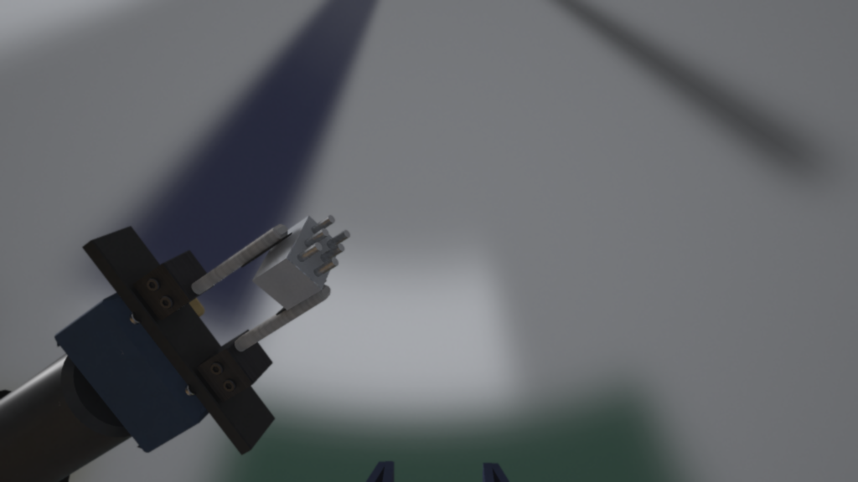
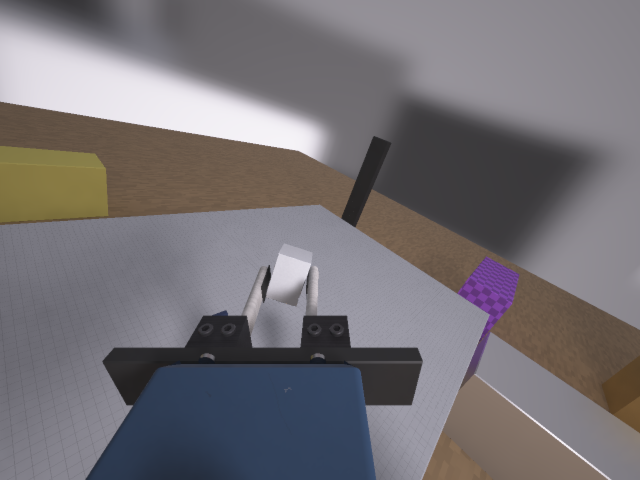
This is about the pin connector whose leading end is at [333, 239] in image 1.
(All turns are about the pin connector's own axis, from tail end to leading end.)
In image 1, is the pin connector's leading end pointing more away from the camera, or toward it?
toward
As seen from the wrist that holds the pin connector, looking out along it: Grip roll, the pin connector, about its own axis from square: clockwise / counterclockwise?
clockwise
